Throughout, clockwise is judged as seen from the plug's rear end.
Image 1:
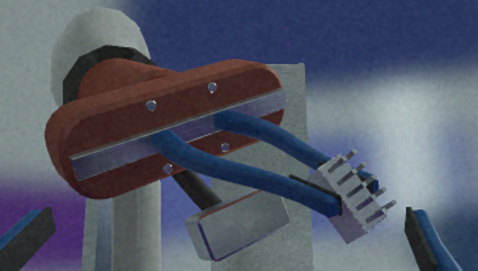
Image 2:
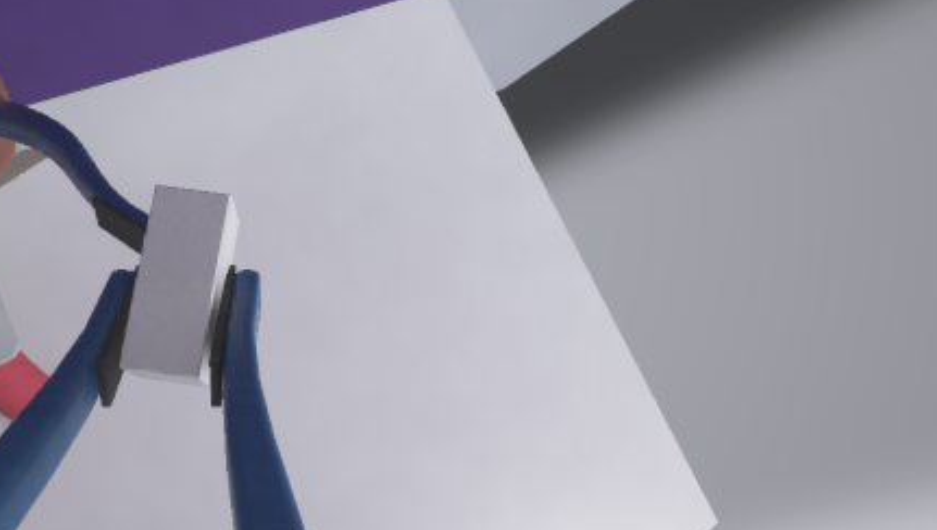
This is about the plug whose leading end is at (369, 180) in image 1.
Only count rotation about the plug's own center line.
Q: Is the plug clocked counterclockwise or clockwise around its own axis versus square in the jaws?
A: Clockwise
